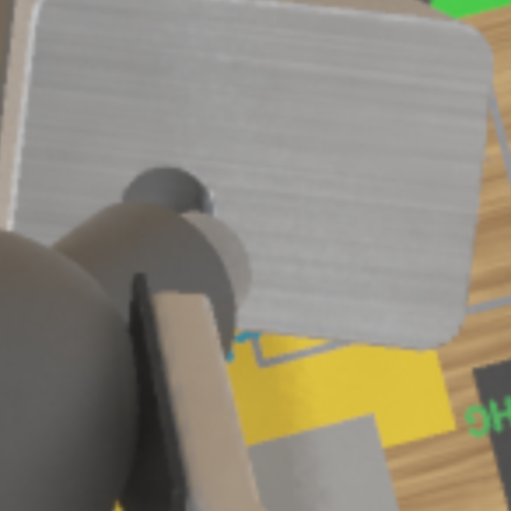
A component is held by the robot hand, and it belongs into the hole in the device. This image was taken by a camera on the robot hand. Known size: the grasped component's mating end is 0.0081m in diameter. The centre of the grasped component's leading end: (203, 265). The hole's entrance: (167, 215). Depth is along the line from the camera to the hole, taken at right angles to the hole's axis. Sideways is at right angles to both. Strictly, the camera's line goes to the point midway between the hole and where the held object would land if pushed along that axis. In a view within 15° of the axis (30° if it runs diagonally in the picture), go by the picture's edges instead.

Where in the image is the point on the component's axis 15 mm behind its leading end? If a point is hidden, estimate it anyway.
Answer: (111, 318)

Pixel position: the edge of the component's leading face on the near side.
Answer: (184, 215)

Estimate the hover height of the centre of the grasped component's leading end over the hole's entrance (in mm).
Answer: 19

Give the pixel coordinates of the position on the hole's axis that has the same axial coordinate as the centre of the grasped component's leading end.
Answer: (204, 284)

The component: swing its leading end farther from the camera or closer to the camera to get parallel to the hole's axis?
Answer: closer

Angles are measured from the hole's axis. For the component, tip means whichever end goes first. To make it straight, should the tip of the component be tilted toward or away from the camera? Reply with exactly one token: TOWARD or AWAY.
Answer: TOWARD

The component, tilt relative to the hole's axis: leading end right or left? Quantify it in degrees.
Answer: 30 degrees right

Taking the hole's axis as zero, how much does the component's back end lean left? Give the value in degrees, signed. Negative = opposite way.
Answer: 30

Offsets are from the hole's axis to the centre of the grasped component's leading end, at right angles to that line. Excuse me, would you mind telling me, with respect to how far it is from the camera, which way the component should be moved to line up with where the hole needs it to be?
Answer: Farther from the camera

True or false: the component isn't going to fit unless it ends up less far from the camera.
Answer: False

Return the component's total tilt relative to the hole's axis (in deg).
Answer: 35
